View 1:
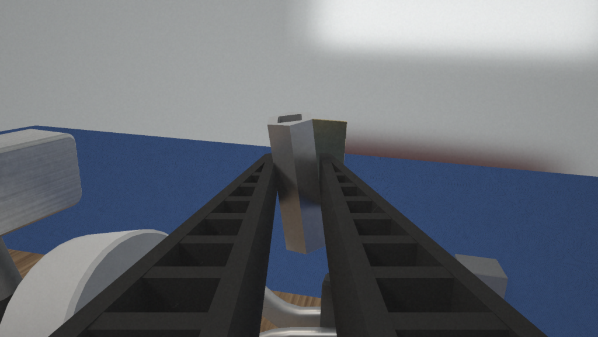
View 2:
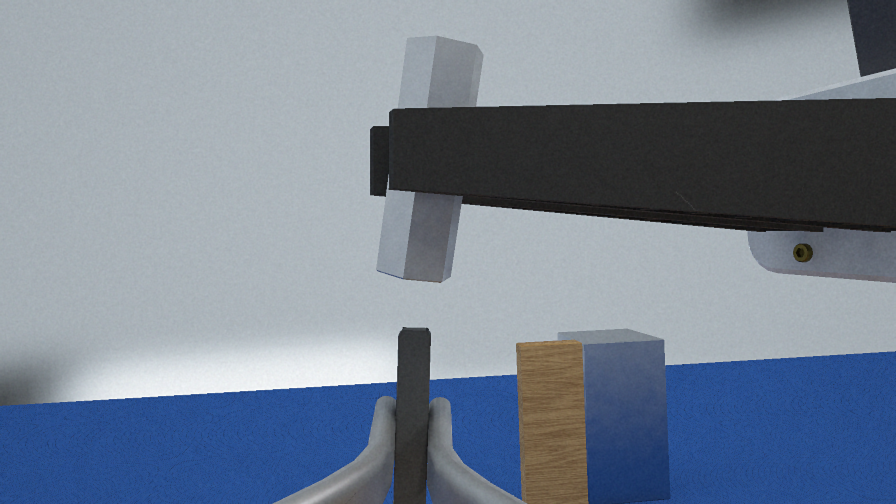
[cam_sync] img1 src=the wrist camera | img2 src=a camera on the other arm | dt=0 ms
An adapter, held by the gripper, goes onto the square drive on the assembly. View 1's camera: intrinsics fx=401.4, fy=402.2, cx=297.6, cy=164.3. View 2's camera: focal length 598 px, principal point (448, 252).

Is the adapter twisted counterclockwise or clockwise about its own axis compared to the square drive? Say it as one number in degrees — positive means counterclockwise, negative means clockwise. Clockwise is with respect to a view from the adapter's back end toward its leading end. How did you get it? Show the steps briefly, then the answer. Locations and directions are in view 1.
Across its leading end, its midline runs from (286, 243) to (325, 239)
Matched to the square drive, that would run from (287, 240) to (324, 243)
So it's rolled about 17° counterclockwise
So: 17
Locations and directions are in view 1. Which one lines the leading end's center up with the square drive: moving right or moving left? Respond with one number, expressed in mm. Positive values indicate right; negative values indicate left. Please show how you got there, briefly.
Leading end at (306, 241), square drive at (333, 278)
Gap along the axis ≈ 11.1 mm
Pushed straight on, it lands at (304, 272)
Its miss has a component of 29.0 px left
Scale that way ≈ 3.11 px/mm
Offset = 29.0 / 3.11 = 9.3 mm
So: 9.3
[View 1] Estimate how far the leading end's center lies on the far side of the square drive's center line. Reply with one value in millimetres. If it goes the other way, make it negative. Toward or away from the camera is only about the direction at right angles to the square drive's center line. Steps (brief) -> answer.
View 1: leading end at (306, 241), square drive at (333, 278)
View 2: leading end at (413, 274), square drive at (415, 328)
Let g be the gap along the axis, d the offset away from view 1's camera, and s the offset to the right in view 1
s ≈ -9.3 mm
In view 1 it looks 10.3 mm out along the axis: 0.83 g + 0.55 d + 0.02 s = 10.3
In view 2 it looks -0.5 mm across the axis (right is positive): -0.98 d - 0.18 s = -0.5
Solving: g = 11.2 mm, d = 2.2 mm
So: 2.2
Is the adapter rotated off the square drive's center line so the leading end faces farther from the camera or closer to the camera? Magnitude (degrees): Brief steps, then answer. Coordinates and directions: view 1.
Leading end at (306, 241)
30 mm back along its center line: (294, 153)
If it were straight, that would be at (309, 150)
The difference has a component of 2.5 px closer to the camera
At about 0.98 px/mm, that's 2.5 / 0.98 = 2.6 mm
Its back end leans asin(2.6 / 30) = 5° that way, so its leading end points farther from the camera
So: farther, 5 deg
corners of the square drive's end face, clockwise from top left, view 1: (327, 272), (343, 275), (340, 284), (323, 281)
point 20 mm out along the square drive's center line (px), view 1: (337, 221)
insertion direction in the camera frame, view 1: [-0.02, 0.95, 0.31]
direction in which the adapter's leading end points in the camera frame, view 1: [0.12, 0.92, 0.38]
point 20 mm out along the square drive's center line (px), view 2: (418, 227)
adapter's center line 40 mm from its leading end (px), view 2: (445, 50)
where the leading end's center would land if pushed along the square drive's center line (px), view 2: (412, 335)
